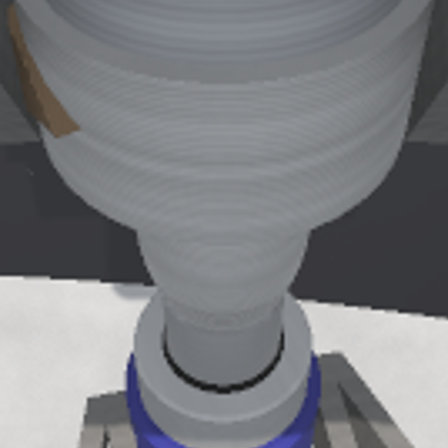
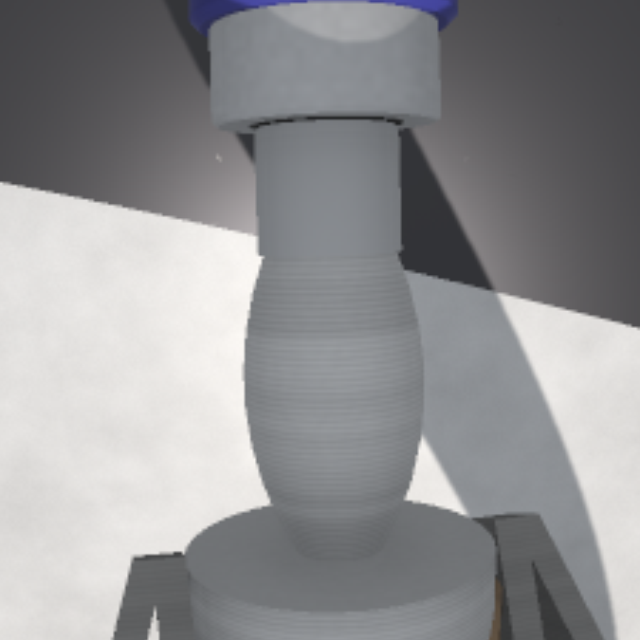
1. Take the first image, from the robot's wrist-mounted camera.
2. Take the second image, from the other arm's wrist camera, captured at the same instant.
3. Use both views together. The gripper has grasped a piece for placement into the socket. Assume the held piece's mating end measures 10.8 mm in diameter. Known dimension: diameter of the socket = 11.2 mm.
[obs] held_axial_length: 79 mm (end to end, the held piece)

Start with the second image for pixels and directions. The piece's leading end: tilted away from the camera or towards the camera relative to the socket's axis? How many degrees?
0 deg
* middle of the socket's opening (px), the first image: [223, 339]
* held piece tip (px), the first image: [223, 337]
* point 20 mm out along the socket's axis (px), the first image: [223, 212]
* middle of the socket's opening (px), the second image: [326, 124]
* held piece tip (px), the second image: [326, 126]
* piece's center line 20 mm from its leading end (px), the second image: [334, 389]
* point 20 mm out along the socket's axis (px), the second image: [334, 387]
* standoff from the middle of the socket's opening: 0.2 mm
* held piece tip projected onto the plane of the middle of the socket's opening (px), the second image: [326, 124]
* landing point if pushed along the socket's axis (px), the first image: [223, 338]
